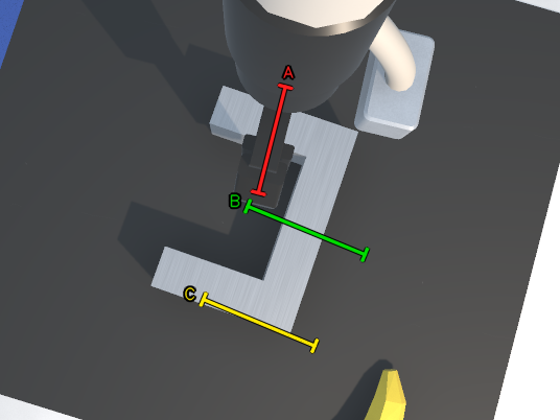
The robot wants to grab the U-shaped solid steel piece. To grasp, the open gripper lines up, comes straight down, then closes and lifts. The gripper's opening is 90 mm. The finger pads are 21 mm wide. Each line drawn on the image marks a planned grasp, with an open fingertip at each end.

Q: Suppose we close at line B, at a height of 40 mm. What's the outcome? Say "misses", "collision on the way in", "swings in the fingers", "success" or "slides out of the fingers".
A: misses
